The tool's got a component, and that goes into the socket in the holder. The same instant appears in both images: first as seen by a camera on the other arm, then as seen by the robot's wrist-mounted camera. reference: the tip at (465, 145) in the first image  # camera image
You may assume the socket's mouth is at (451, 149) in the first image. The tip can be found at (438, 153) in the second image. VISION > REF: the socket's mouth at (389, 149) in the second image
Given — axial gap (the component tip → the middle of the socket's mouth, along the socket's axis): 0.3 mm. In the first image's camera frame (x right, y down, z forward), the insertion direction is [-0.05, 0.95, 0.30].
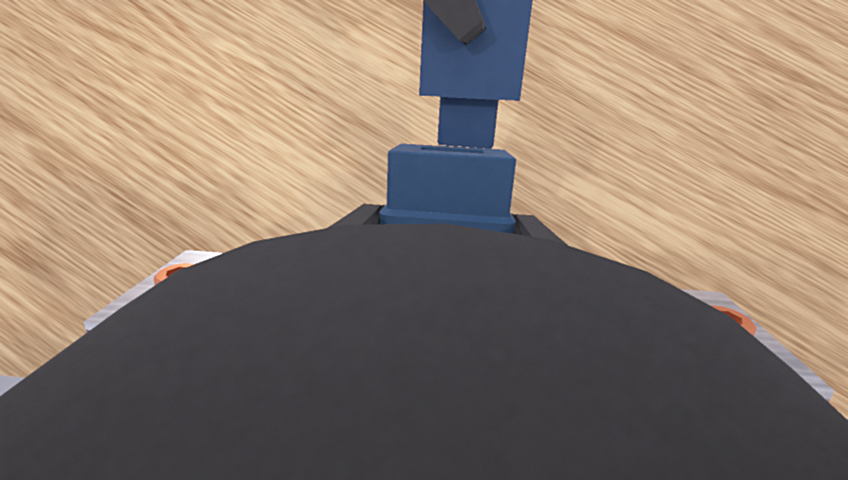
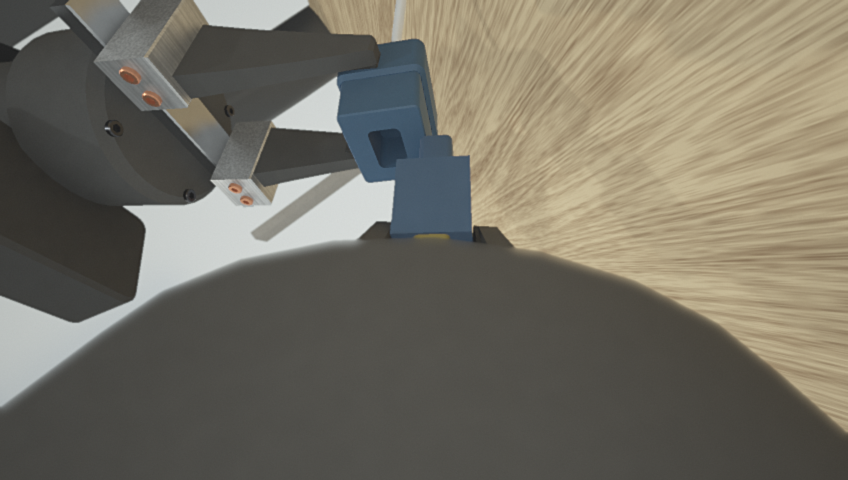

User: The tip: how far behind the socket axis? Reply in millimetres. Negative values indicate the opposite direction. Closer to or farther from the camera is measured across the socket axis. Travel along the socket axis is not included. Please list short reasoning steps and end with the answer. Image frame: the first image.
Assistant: The first image: tip at (465, 145), socket at (451, 149)
The second image: tip at (438, 153), socket at (389, 149)
Let g be the gap along the axis, d the offset away from the first image's camera, and s the offset to the right in the first image
s ≈ 3.5 mm
In the first image it looks 1.6 mm out along the axis: 1.0 g + 0.09 d = 1.6
In the second image it looks 14.6 mm across the axis (right is positive): 0.97 d + 0.25 s = 14.6
Solving: g = 0.3 mm, d = 14.1 mm
Answer: +14.1
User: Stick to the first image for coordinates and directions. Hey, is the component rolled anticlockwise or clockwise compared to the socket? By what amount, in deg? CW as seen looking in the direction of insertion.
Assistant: Clockwise, 3°
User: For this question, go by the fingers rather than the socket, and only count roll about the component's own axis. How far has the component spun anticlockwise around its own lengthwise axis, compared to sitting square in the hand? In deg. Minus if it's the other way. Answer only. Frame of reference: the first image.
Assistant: +7
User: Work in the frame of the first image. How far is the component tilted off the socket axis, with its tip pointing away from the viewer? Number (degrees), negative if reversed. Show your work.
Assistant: If it were straight, the component would be seen about 86° from end-on
It's seen about 84° from end-on
Its tail end leans 86 - 84 = 2° toward the viewer, so its tip points away from the viewer
Answer: +2
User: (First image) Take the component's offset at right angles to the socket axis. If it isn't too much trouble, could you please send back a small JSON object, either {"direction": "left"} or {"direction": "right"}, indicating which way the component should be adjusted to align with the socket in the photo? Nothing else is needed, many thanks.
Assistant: {"direction": "left"}
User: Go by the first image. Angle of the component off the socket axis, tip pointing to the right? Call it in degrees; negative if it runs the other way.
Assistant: 0
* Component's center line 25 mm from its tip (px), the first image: (473, 49)
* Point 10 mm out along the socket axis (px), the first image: (455, 108)
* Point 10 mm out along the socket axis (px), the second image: (387, 176)
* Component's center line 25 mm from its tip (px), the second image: (436, 224)
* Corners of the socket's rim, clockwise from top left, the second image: (366, 131), (399, 127), (410, 165), (380, 168)
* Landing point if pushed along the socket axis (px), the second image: (438, 152)
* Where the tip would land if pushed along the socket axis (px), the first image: (465, 146)
